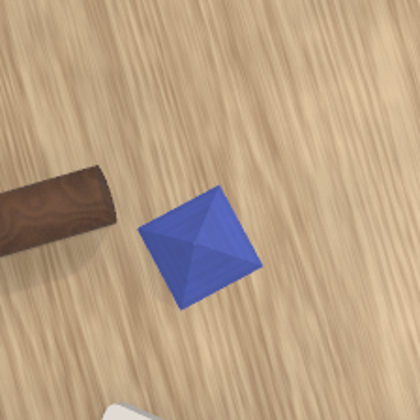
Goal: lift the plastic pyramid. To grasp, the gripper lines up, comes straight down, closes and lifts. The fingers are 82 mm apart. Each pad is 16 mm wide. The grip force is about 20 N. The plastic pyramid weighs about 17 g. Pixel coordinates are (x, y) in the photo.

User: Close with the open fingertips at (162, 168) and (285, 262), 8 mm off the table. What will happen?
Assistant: It slips out of the fingers as they lift.
